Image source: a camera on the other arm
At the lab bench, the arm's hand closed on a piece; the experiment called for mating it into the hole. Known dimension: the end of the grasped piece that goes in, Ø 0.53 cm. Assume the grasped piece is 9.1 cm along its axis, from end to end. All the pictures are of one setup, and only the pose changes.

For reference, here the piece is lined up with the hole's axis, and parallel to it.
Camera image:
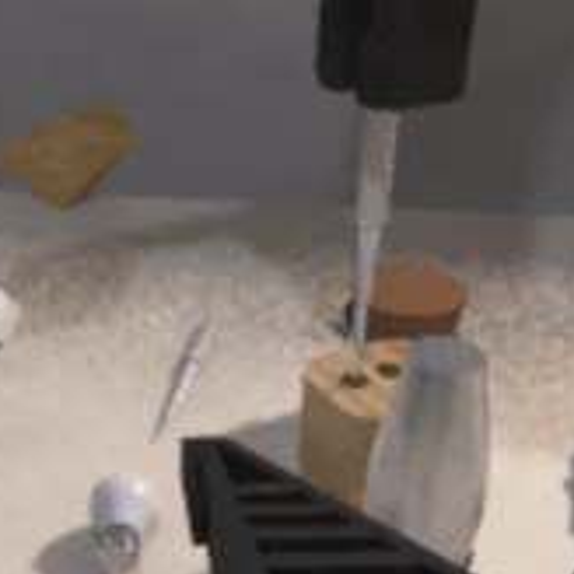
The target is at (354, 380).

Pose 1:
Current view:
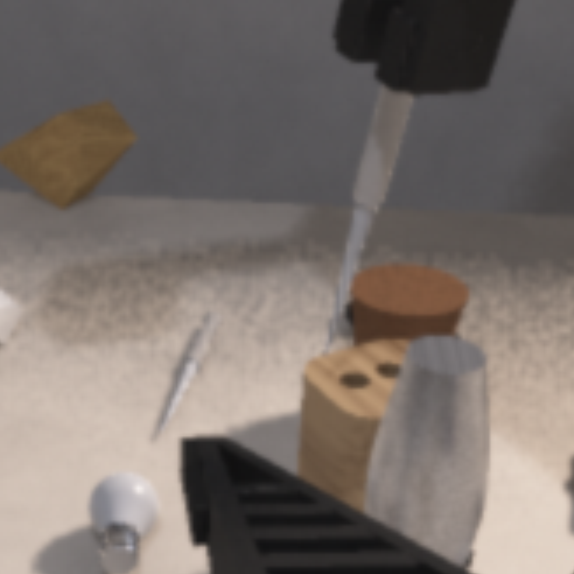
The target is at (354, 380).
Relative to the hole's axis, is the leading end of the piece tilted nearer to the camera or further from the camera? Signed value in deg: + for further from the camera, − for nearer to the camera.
5
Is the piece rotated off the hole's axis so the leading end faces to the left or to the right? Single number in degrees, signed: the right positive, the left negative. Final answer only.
-9
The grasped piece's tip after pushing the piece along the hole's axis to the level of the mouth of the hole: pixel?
(323, 387)
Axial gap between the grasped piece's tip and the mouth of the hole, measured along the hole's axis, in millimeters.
11 mm

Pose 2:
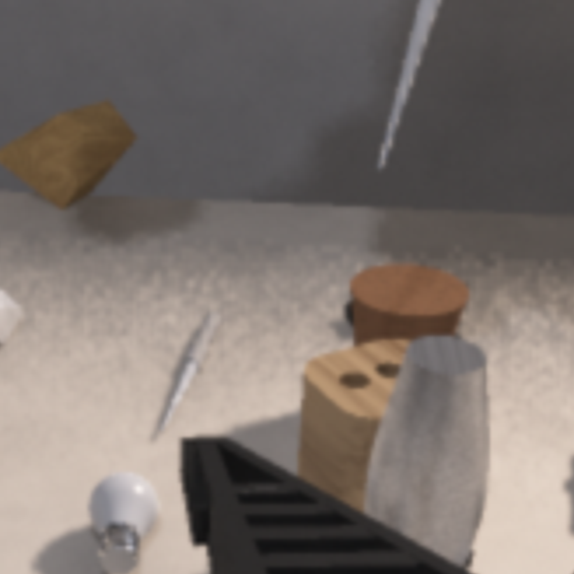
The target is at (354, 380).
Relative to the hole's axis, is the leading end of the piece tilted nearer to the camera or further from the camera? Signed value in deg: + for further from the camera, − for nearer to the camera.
-10
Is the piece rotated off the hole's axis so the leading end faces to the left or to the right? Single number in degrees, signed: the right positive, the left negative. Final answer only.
-11
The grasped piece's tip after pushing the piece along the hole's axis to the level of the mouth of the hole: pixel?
(359, 368)
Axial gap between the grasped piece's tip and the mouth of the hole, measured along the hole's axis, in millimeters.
60 mm

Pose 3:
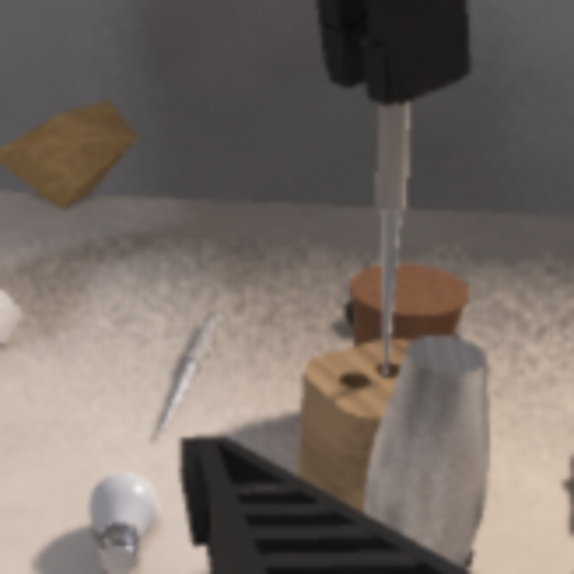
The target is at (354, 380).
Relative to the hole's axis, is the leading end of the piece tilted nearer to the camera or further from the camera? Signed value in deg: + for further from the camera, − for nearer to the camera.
-7
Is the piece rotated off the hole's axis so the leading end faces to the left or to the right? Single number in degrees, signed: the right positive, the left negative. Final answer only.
4
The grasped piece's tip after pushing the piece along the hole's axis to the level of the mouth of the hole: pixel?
(385, 379)
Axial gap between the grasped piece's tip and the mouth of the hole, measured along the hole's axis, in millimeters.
2 mm

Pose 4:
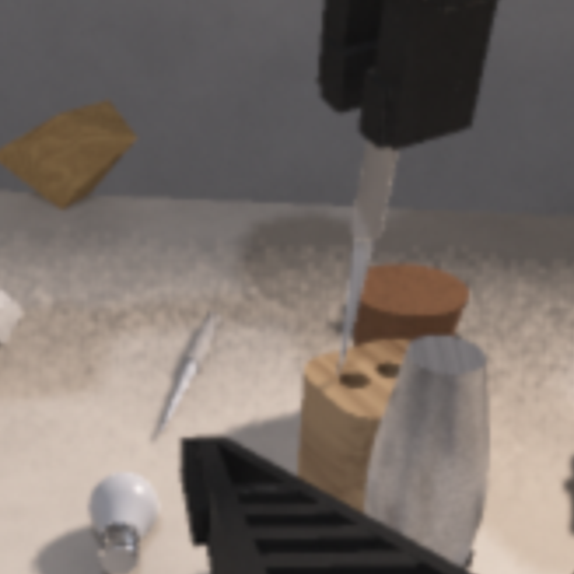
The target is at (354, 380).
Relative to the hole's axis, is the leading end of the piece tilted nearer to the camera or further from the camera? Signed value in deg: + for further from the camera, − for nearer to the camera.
10
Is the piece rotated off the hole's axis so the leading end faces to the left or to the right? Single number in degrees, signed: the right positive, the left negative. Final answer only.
-4
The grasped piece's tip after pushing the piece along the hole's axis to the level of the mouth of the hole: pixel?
(338, 379)
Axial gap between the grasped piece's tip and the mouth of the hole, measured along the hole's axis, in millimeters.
1 mm

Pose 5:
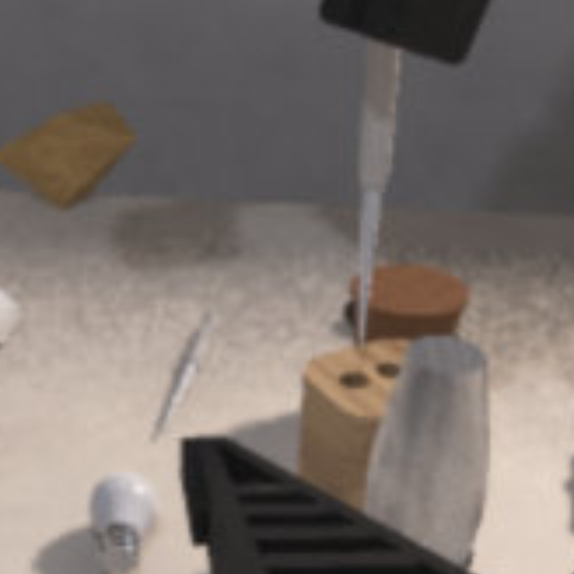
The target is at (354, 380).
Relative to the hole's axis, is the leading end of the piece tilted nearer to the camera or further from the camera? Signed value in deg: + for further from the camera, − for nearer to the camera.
1
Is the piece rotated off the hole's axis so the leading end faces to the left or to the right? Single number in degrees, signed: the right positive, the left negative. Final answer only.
1
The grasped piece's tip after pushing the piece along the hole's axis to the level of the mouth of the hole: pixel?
(355, 386)
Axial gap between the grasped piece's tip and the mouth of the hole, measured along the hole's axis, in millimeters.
13 mm

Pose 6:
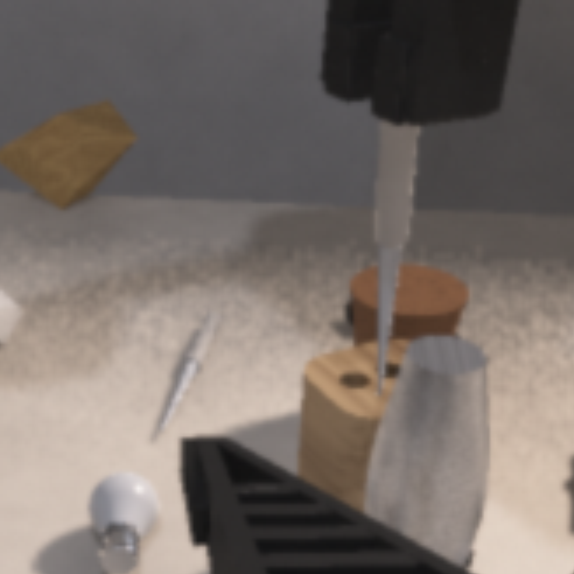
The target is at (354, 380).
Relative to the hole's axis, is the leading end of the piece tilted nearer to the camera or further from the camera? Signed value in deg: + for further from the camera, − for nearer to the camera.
11
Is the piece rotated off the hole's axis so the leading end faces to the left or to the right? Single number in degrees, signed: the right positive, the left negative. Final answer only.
2
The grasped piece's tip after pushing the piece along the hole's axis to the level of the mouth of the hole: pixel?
(375, 429)
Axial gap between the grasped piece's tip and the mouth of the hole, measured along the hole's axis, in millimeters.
11 mm

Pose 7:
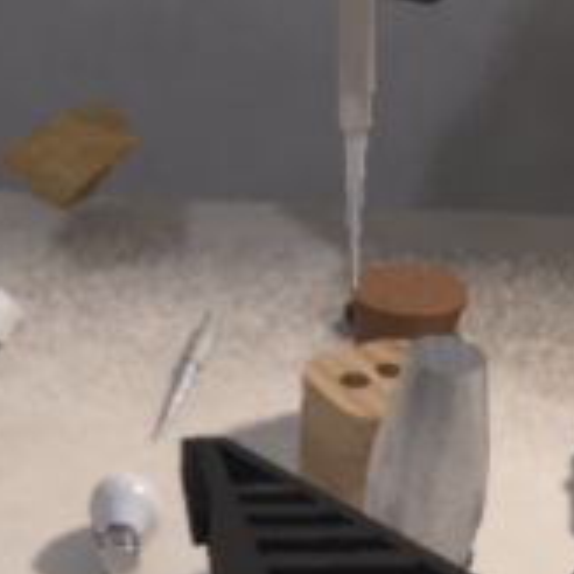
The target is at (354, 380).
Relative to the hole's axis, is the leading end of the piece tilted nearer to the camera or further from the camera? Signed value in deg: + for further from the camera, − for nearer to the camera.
8
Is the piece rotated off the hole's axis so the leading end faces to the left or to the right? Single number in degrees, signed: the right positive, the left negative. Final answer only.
4
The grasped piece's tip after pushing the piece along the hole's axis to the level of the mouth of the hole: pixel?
(346, 372)
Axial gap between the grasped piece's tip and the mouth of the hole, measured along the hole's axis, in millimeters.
27 mm
